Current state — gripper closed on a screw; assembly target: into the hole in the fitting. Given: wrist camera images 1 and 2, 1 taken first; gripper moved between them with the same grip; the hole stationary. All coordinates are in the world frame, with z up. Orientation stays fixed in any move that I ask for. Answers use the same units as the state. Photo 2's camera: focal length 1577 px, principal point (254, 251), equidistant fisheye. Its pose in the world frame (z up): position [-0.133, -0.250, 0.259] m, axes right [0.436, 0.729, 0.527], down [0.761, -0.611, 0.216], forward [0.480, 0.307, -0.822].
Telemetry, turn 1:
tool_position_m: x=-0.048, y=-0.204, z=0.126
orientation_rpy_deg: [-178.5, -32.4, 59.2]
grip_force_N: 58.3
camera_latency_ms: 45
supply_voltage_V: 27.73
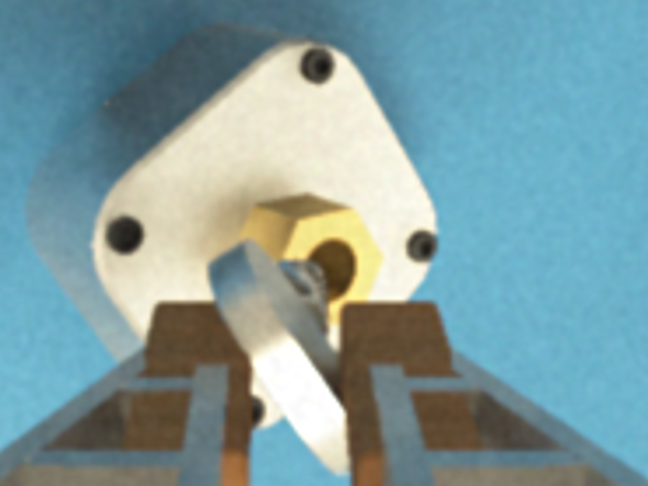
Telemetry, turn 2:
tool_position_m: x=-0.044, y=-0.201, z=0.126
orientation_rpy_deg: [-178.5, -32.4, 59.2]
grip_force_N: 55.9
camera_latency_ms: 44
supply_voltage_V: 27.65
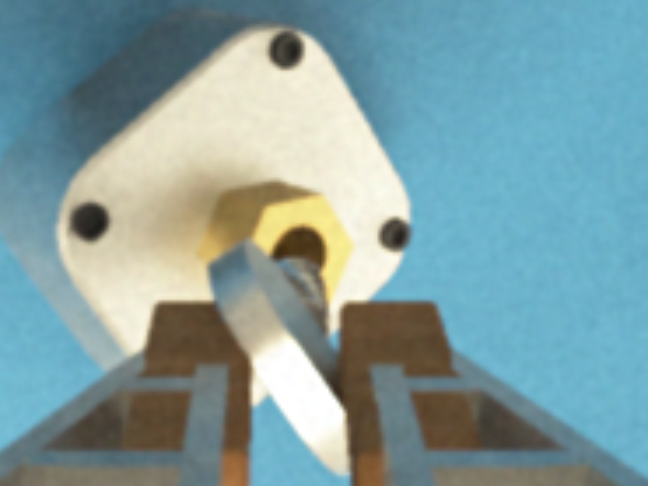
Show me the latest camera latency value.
44 ms
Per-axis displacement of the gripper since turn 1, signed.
x=0.004, y=0.003, z=0.000
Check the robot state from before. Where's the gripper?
x=-0.044, y=-0.201, z=0.126
